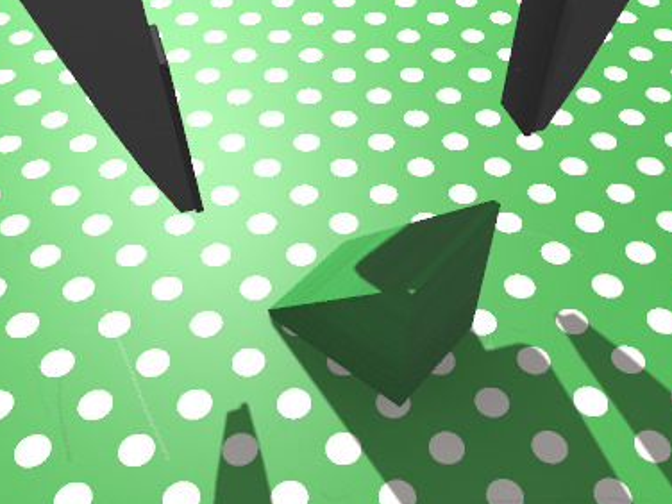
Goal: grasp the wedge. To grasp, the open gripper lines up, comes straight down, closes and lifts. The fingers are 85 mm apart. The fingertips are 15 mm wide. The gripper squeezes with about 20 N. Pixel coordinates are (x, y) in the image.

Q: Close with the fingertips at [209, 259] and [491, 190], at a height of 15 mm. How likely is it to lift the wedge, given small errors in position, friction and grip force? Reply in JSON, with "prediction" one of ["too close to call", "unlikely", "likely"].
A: {"prediction": "unlikely"}
